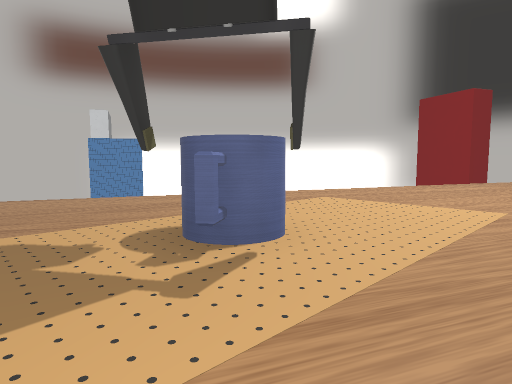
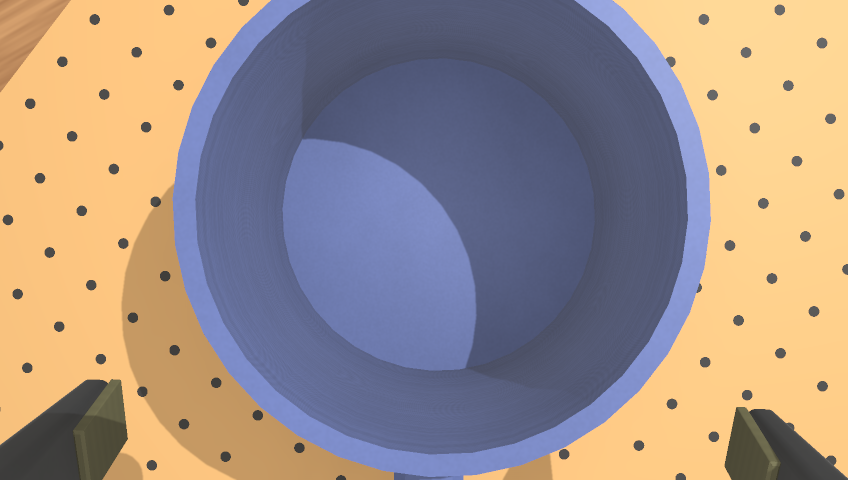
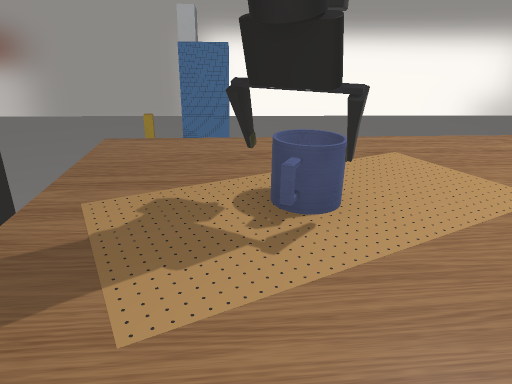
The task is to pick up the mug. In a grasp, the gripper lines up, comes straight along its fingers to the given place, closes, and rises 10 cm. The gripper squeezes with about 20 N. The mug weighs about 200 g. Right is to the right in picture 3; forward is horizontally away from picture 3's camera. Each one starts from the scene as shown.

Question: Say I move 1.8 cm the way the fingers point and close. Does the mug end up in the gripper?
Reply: Yes

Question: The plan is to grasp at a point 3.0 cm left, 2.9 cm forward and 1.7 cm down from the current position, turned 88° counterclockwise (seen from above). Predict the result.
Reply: A finger hits the mug on the way in.

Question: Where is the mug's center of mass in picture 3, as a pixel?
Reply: [305, 176]
